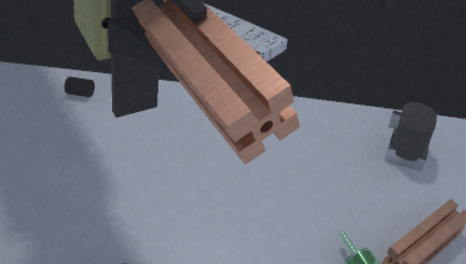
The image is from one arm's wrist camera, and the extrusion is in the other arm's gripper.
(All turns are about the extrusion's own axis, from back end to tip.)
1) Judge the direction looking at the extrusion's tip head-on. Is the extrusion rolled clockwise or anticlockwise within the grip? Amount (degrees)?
25.6° anticlockwise
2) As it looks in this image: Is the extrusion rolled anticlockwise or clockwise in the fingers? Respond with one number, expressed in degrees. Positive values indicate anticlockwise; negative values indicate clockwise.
25.6
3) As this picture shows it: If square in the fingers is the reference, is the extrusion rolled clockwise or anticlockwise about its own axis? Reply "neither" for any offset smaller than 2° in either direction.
Anticlockwise
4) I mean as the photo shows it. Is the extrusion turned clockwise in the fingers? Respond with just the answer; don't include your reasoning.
No
